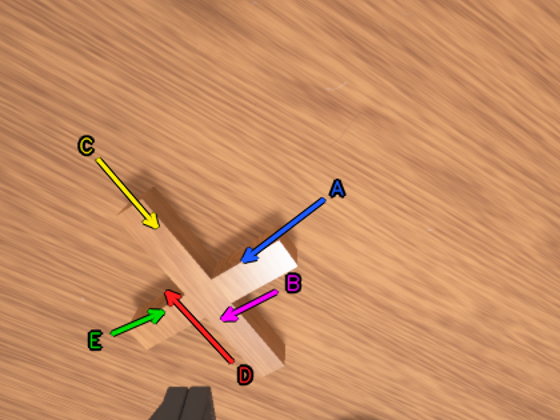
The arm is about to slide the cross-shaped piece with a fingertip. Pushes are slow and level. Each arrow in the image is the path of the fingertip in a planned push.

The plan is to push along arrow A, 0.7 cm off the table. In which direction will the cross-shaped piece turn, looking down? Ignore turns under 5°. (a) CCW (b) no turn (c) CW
b
